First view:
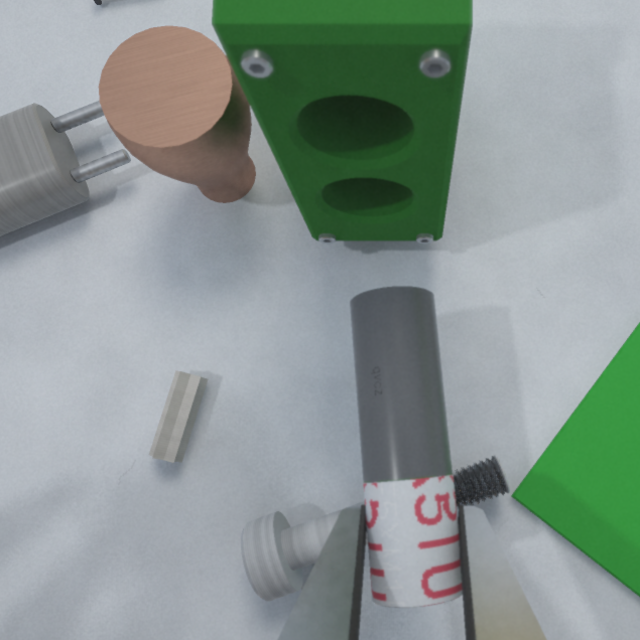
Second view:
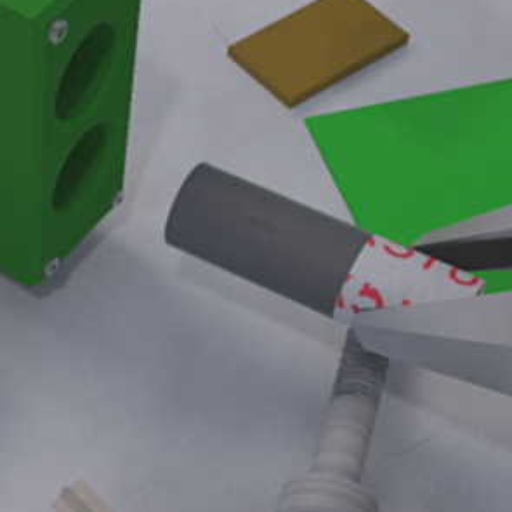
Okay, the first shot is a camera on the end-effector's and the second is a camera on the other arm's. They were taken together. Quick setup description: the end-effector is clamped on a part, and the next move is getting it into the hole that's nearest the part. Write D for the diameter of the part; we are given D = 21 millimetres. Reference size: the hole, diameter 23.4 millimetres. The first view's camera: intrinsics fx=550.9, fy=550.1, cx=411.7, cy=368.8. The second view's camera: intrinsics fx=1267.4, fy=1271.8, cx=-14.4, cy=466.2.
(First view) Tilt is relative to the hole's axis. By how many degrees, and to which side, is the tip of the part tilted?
5° to the left

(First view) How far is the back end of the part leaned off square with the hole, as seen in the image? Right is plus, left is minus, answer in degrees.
5°

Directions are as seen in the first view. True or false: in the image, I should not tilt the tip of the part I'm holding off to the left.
True

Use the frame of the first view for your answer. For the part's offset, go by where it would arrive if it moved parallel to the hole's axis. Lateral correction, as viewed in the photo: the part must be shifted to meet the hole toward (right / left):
Left

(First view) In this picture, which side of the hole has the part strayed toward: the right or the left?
It has strayed toward the right.

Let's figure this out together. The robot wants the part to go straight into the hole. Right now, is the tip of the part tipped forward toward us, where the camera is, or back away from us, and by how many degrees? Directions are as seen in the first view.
Back away from us, 2 degrees.

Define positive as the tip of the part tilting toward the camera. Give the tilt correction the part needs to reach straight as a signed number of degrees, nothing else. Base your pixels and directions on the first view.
2

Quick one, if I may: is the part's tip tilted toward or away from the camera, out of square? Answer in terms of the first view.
Away
